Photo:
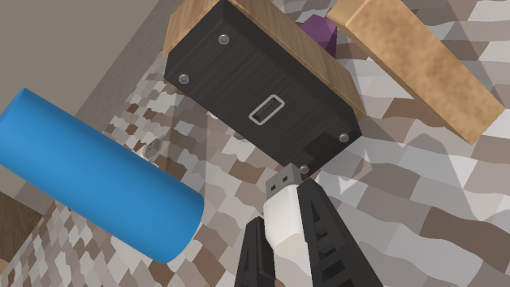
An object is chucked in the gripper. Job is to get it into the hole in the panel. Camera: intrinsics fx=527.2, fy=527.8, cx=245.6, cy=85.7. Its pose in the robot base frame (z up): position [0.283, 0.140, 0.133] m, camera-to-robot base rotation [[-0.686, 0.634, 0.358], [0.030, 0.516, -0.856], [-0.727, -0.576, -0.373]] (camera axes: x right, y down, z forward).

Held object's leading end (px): (282, 175)
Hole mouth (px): (266, 110)
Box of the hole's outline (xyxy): [251, 96, 282, 123]
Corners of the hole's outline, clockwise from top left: (251, 116), (273, 96), (282, 103), (260, 123)
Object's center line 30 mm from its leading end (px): (291, 244)
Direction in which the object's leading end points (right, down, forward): [-0.03, -0.52, 0.85]
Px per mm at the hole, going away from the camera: 2.1
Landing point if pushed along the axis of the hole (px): (274, 117)
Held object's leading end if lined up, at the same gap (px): (273, 167)
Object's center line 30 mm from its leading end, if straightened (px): (291, 244)
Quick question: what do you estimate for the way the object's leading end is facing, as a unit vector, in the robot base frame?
[0.00, -1.00, 0.01]
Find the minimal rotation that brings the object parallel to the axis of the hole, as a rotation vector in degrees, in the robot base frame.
[0, 0, 0]
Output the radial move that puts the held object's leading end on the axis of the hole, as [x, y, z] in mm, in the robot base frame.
[-0.4, 0.0, 4.7]
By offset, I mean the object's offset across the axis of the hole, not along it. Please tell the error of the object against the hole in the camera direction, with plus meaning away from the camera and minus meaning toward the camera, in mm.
+4 mm
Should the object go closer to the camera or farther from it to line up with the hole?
Closer
